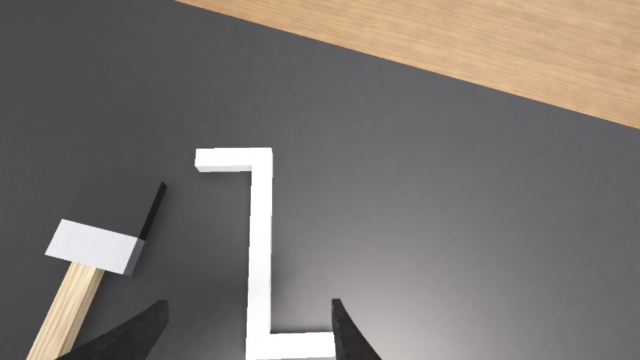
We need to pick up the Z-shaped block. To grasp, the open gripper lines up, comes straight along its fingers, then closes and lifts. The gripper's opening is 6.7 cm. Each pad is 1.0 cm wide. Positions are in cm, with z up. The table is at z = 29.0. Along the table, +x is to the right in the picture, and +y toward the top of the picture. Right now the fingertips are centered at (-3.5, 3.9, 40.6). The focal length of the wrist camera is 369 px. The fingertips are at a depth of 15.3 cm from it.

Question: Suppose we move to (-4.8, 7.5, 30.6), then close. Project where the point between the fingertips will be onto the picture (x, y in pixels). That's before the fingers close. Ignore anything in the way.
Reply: (256, 256)

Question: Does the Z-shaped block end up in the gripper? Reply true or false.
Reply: false

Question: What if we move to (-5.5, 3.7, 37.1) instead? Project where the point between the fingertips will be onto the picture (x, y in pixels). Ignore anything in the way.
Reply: (221, 313)

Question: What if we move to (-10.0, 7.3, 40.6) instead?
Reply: (107, 228)

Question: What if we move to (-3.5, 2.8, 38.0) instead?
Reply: (257, 335)

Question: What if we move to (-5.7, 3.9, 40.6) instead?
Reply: (198, 310)

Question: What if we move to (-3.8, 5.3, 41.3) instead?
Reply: (243, 273)

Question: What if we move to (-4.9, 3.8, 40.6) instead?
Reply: (216, 311)

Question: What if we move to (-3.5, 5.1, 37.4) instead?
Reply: (261, 285)
